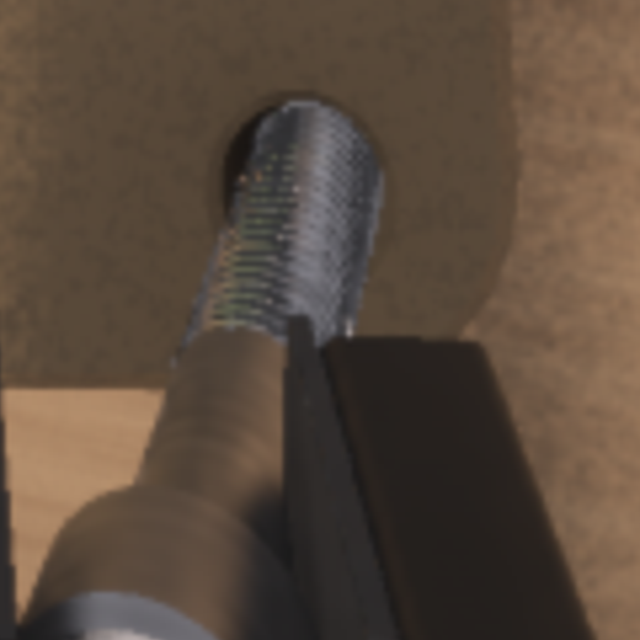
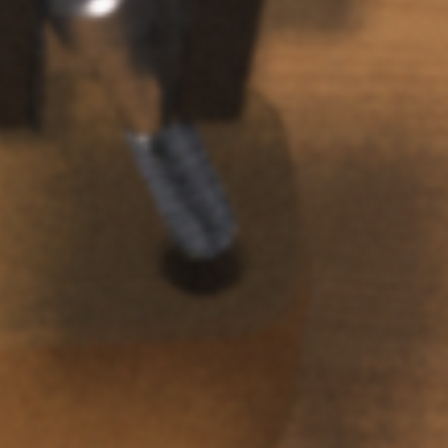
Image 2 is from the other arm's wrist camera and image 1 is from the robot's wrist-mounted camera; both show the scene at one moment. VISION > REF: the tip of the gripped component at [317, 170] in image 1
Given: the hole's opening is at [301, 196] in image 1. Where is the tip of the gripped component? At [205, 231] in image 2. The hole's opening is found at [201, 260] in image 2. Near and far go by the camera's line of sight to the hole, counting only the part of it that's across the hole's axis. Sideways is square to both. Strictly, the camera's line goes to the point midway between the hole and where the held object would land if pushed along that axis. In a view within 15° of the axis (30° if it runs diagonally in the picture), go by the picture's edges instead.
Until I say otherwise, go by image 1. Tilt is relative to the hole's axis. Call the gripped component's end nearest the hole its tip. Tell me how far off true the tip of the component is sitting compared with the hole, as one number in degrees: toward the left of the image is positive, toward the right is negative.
-19°
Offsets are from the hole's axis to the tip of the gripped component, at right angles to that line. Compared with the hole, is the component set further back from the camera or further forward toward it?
Further forward
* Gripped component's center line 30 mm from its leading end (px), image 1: [230, 474]
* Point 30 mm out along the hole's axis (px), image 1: [427, 483]
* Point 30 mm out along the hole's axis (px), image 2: [220, 85]
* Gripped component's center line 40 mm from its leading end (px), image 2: [112, 25]
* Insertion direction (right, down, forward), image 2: [0.04, 0.65, 0.76]
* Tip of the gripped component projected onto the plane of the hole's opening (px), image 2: [204, 245]
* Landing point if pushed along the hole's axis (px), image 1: [309, 152]
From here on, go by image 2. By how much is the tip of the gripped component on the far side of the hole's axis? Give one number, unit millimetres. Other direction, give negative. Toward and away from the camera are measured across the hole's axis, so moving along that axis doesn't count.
2
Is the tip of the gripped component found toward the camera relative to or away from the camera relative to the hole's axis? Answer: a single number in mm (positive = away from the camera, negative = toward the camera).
2
